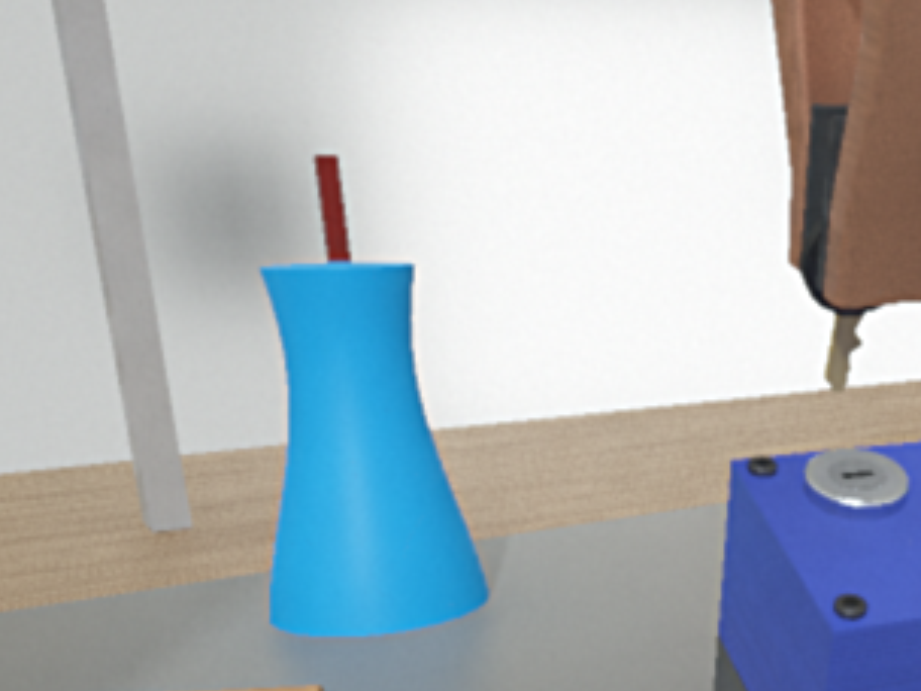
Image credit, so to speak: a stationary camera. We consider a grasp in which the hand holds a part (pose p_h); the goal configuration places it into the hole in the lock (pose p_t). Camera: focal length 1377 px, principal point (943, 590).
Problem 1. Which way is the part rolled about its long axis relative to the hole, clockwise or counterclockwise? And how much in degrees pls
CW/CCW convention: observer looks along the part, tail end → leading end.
Unclear from this view: somewhere between 32.0° clockwise and 9.0° counterclockwise. A closer look or another angle would help.
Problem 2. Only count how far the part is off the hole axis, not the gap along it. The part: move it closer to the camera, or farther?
Farther
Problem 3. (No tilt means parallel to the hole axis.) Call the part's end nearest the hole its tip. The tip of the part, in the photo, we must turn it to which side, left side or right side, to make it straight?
right
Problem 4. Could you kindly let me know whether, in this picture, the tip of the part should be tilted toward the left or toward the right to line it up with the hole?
The tip should be tilted toward the right.
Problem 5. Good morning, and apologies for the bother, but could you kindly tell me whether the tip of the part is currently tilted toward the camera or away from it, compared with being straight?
Away
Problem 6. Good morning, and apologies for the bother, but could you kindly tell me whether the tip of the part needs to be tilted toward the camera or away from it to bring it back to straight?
Toward
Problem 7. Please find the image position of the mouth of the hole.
(857, 474)
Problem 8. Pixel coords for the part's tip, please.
(837, 389)
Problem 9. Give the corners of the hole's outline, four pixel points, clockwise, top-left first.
(840, 473), (871, 470), (875, 475), (843, 479)
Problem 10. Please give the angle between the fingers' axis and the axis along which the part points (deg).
15.6
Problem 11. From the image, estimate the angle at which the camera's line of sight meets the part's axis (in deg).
53.1
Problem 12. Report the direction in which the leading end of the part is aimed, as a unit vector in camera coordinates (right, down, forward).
[-0.21, 0.69, 0.69]
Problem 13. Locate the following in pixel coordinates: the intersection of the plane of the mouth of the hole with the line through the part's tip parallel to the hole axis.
(826, 478)
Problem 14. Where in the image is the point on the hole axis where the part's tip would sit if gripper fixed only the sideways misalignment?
(869, 386)
